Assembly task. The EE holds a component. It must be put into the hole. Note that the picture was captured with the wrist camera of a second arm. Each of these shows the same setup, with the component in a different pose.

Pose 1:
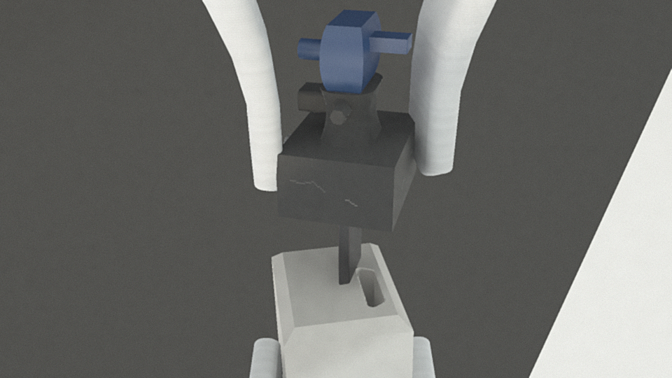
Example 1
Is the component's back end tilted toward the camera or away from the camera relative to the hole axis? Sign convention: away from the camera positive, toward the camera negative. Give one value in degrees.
-2
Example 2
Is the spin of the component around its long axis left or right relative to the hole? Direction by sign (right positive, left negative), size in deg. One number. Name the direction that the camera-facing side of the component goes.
-25
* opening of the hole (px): [370, 285]
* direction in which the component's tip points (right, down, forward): [0.01, 0.88, 0.47]

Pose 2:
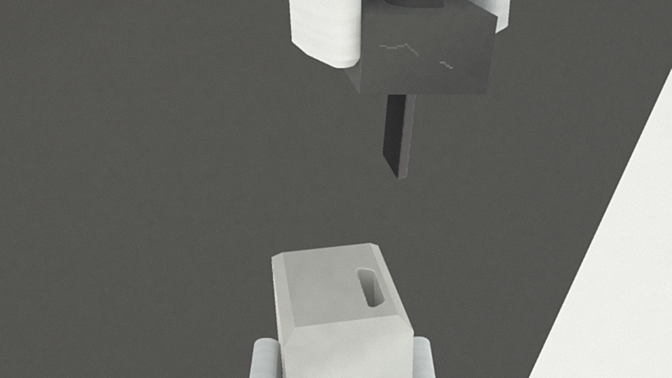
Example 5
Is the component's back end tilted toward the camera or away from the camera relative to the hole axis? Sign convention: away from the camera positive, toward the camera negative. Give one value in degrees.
1
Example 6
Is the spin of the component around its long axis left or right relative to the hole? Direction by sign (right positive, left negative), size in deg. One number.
1
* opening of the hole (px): [370, 285]
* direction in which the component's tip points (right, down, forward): [-0.05, 0.90, 0.43]

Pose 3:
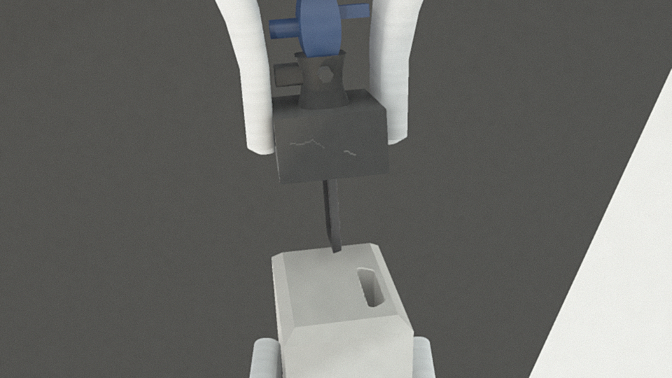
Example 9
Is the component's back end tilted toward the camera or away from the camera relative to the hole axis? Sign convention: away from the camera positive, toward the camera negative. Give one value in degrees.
8
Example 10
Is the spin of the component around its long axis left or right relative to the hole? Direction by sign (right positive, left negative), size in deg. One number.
-1
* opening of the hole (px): [370, 285]
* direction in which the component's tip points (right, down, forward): [0.07, 0.95, 0.31]

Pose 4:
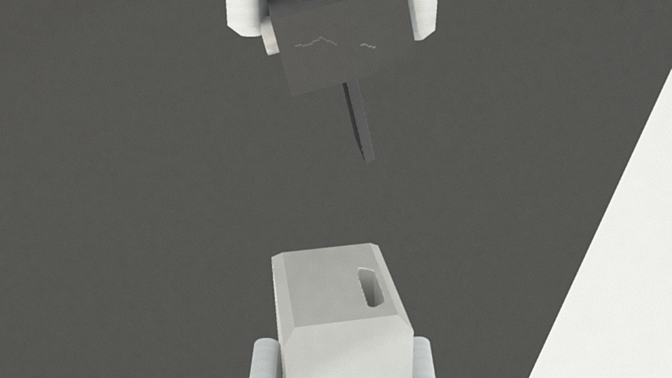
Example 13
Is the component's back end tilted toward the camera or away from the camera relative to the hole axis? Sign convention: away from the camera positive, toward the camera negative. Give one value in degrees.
-2
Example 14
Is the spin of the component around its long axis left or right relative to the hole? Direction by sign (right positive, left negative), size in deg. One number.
-2
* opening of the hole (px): [370, 285]
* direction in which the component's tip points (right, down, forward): [0.22, 0.86, 0.46]

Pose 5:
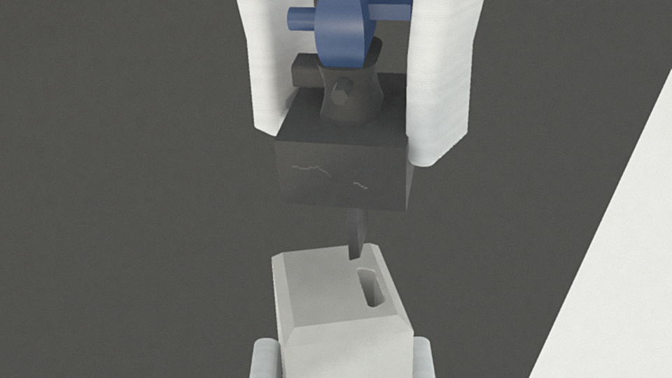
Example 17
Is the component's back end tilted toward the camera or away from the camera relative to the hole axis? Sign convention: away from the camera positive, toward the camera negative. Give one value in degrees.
-10
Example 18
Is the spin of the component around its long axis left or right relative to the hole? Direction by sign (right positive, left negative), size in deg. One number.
-21
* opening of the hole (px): [370, 285]
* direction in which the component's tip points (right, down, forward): [0.06, 0.80, 0.60]

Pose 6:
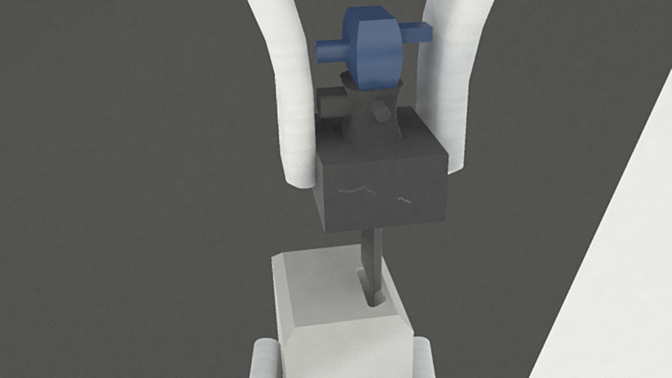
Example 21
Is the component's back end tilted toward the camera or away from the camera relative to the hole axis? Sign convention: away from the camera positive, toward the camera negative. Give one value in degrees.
0
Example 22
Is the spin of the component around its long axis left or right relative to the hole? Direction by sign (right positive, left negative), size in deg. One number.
0
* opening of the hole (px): [370, 285]
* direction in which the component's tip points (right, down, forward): [0.03, 0.90, 0.44]

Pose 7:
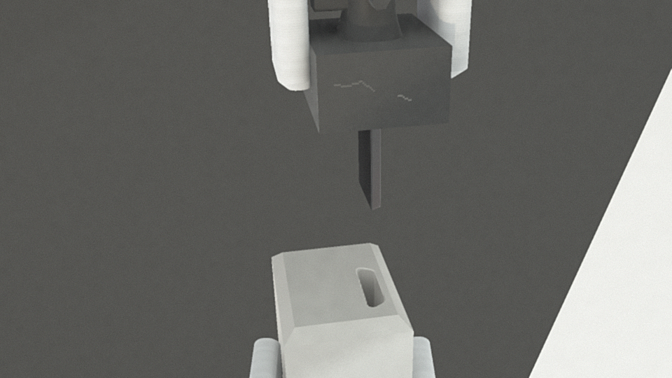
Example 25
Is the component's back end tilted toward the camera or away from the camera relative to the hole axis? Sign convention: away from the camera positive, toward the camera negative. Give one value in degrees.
0
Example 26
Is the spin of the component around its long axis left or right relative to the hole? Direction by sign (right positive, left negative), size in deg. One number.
0
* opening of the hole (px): [370, 285]
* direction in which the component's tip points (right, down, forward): [0.03, 0.89, 0.45]

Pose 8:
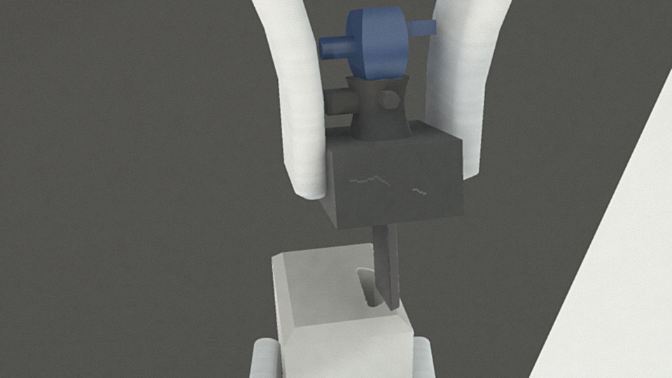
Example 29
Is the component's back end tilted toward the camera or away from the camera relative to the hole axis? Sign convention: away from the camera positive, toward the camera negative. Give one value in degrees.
12
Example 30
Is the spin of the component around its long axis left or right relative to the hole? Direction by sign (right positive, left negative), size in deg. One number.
2
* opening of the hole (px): [370, 285]
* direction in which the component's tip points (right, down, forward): [0.07, 0.97, 0.24]
